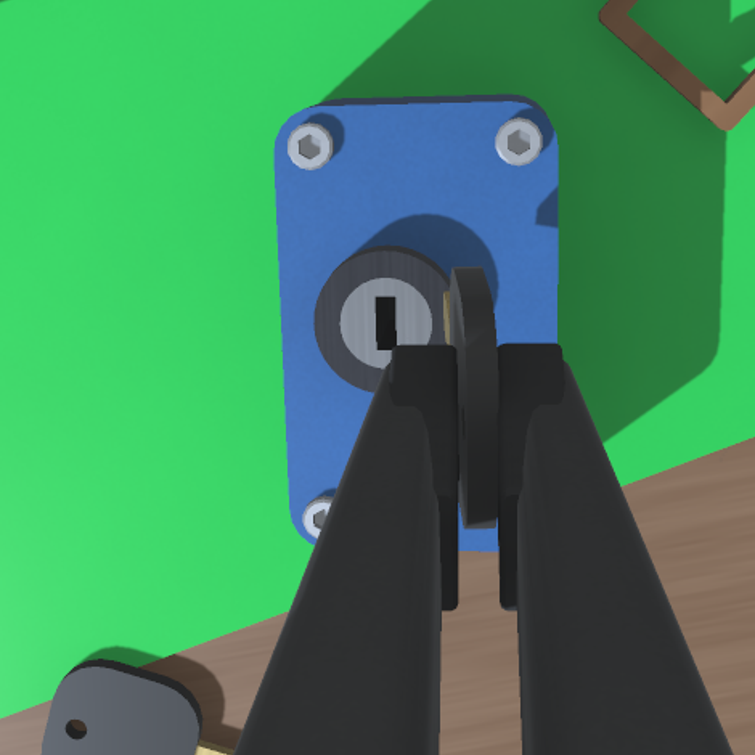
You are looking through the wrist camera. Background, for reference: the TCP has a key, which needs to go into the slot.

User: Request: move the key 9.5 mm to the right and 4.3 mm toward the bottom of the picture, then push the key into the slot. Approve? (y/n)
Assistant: No. That move goes the wrong way. Tilt the key's rear end 6° to the left and 6° toward the top of the picture, pivoting on its leading end. Move the key 9.5 mm to the left and 4.3 mm toward the bottom of the picture. Then guide it straight in.
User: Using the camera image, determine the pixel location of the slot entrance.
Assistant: [386, 323]
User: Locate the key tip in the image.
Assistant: [451, 303]
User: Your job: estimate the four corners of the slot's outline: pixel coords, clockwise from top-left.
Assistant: [375, 296], [395, 296], [396, 350], [376, 350]
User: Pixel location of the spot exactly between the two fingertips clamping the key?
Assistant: [476, 401]
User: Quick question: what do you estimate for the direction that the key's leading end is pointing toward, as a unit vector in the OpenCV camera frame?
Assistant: [-0.01, -0.36, 0.93]
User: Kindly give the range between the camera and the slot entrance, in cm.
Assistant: 20.5 cm
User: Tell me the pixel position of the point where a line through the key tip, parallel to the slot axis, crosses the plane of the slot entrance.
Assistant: [453, 295]
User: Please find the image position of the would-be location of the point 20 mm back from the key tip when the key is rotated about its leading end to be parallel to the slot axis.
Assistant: [445, 333]
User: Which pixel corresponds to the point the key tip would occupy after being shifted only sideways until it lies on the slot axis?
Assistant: [381, 333]
